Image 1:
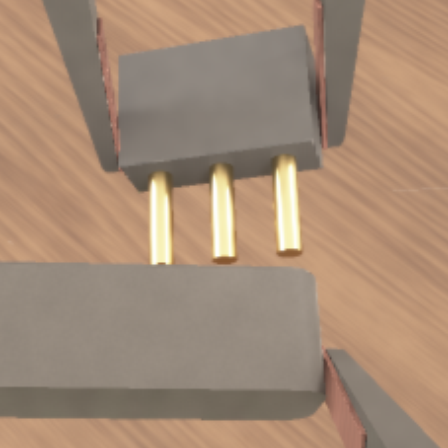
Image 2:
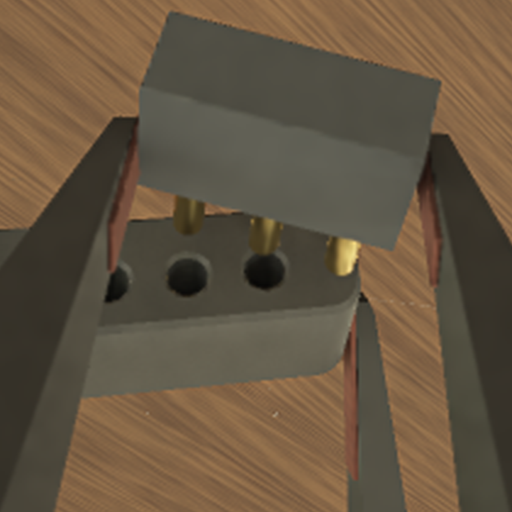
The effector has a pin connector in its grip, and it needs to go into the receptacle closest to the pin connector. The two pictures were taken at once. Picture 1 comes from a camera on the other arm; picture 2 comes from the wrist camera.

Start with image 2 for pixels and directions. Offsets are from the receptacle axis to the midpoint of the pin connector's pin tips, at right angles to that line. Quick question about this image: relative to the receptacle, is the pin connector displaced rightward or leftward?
It's displaced rightward.

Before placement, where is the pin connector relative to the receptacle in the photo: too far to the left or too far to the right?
It's too far to the right.

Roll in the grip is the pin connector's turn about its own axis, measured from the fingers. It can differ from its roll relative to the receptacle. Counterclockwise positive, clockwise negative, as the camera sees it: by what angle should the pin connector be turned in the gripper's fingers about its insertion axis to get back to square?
11°

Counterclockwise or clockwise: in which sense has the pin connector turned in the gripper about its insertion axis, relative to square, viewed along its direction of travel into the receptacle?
Clockwise

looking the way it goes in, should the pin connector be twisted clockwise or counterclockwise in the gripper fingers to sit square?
counterclockwise

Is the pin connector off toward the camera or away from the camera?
away from the camera

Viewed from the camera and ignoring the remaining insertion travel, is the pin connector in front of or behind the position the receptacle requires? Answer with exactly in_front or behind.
behind

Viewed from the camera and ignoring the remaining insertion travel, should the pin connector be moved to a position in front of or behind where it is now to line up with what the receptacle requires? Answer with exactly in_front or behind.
in_front

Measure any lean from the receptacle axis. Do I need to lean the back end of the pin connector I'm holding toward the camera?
No.

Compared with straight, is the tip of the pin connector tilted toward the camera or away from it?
The tip is tilted 3° away from the camera.

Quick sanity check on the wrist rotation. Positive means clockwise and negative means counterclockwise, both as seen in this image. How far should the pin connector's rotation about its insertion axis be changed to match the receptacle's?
-21°
